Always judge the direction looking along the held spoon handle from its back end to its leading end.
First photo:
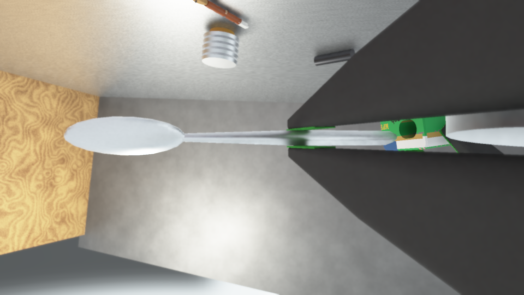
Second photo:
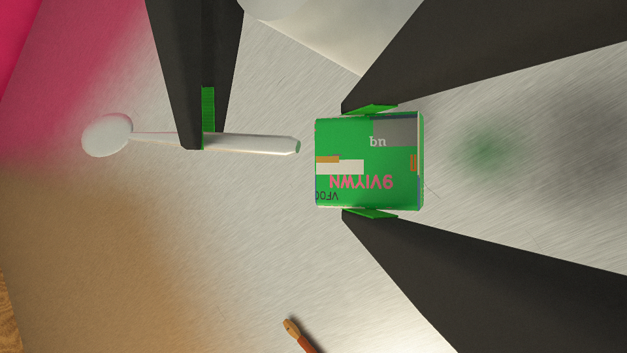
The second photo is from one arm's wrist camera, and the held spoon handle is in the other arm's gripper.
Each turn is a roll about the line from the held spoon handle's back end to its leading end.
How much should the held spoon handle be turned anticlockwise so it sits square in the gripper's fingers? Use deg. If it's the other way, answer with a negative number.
-28.0

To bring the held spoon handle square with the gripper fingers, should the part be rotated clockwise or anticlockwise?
Clockwise
